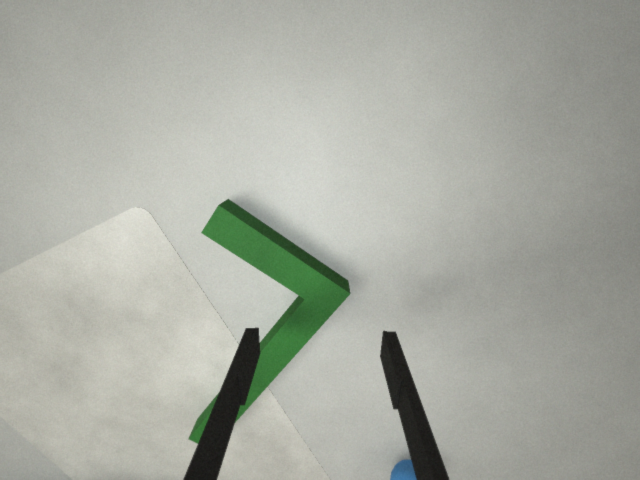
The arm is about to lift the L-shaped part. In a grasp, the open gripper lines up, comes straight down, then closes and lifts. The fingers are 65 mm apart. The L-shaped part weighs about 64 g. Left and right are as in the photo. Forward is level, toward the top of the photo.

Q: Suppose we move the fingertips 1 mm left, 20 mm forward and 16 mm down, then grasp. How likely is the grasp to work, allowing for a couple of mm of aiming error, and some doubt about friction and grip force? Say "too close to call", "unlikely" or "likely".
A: unlikely
